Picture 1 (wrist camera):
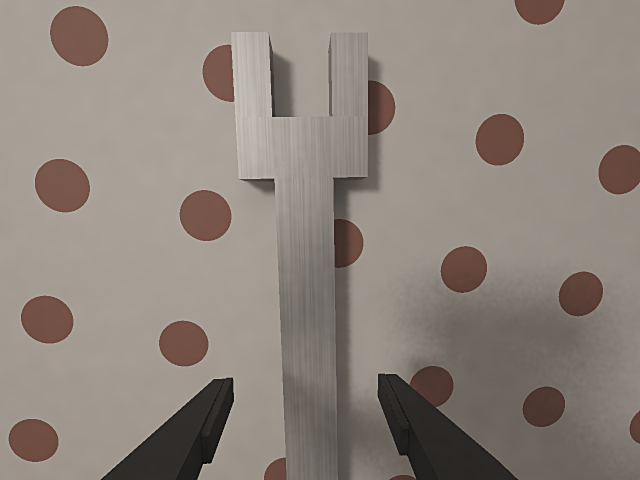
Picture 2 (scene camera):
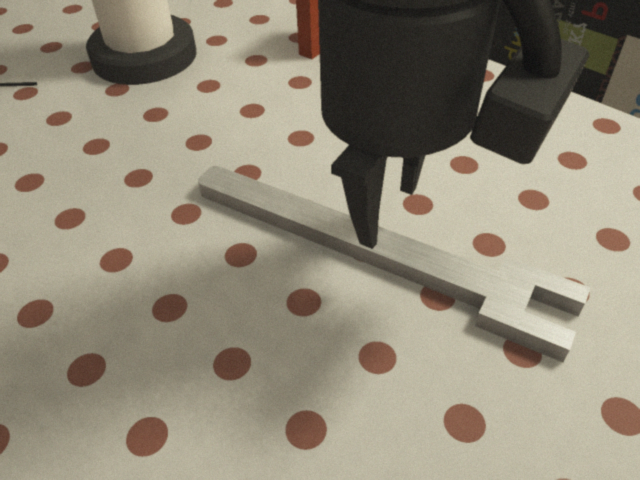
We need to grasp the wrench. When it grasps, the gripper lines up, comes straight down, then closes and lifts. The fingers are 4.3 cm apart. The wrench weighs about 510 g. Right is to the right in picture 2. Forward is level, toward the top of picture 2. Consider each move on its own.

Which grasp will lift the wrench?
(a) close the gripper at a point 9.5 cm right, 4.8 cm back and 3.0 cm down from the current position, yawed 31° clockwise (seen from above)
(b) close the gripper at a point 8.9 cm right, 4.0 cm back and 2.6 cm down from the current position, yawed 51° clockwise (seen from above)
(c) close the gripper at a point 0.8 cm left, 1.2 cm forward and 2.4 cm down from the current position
(c)

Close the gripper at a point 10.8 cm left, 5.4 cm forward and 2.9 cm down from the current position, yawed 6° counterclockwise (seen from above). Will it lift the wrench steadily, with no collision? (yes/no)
no

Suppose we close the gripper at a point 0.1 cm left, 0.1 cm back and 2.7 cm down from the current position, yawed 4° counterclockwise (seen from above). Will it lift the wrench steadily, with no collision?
Yes
